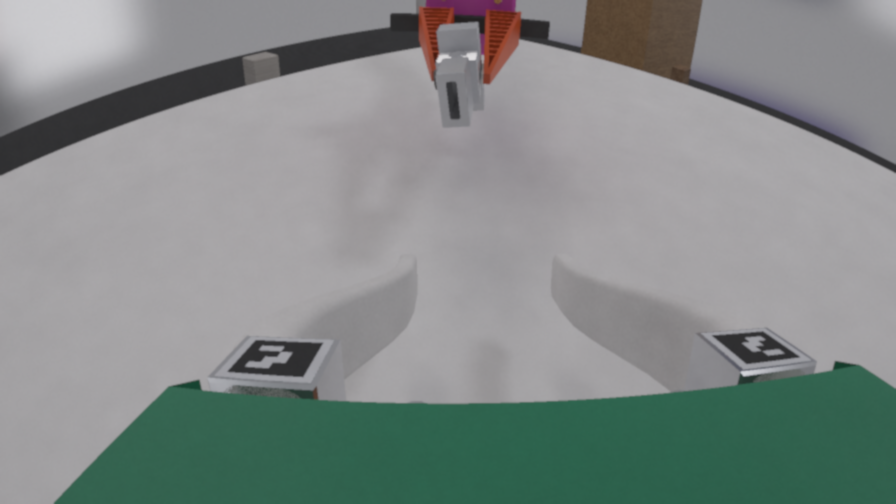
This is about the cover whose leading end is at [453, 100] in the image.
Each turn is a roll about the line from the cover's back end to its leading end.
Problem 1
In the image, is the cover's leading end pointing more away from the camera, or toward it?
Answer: toward
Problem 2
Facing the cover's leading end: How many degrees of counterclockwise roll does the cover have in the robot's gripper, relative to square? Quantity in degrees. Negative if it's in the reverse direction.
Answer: 7.7
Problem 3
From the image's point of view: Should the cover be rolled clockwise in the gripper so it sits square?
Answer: yes
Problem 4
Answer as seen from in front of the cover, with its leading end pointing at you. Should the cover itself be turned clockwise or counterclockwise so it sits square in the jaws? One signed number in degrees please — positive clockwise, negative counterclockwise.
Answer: 7.7
